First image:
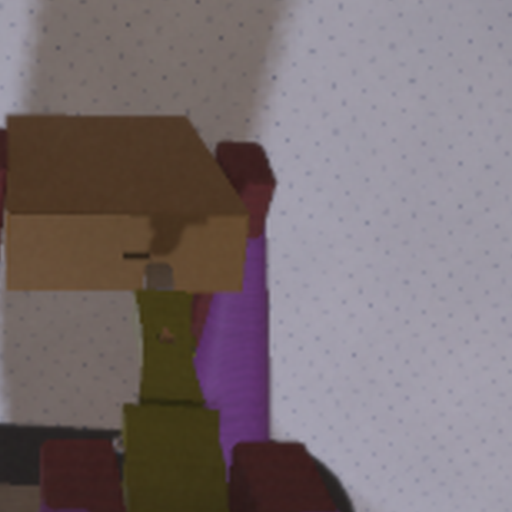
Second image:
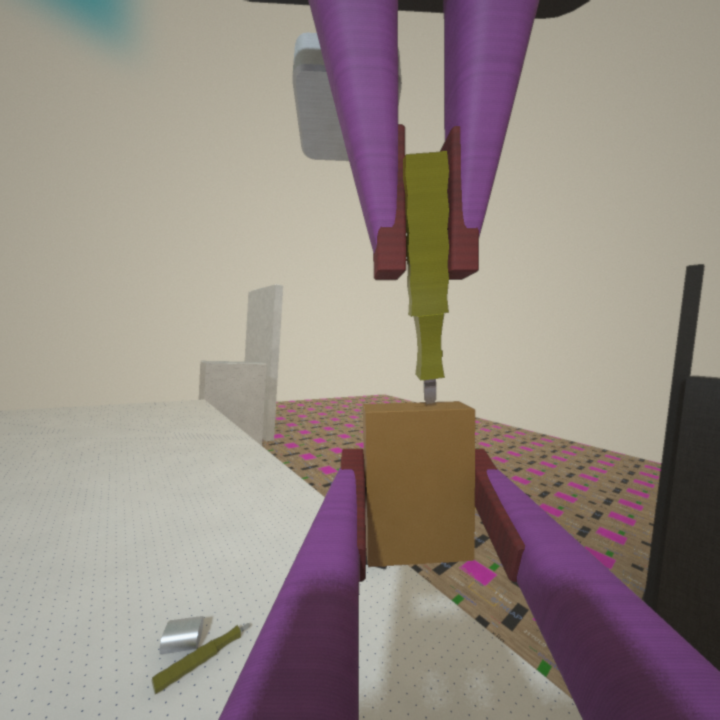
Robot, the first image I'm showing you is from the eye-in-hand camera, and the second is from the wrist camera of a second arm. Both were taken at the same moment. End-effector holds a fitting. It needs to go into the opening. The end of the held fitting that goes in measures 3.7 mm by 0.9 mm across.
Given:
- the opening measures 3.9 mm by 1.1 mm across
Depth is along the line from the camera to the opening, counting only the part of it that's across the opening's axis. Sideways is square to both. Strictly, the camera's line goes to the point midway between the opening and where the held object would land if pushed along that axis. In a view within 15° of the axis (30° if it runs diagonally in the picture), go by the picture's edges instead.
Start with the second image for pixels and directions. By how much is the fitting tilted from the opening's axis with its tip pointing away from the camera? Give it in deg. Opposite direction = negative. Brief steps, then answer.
If it were straight, the fitting would be seen about 79° from end-on
It's seen about 64° from end-on
Its tail end leans 79 - 64 = 15° closer to the camera, so its tip points farther from the camera
=> +15
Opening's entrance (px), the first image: [137, 255]
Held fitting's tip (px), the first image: [158, 264]
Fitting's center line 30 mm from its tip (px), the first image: [170, 433]
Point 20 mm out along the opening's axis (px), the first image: [160, 327]
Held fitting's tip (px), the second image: [430, 403]
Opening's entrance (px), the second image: [420, 406]
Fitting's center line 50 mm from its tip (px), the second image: [426, 228]
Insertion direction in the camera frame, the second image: [0.02, 1.00, 0.06]
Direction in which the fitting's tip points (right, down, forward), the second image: [0.09, 0.95, 0.29]
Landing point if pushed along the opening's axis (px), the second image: [430, 406]
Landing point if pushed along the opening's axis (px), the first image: [156, 260]
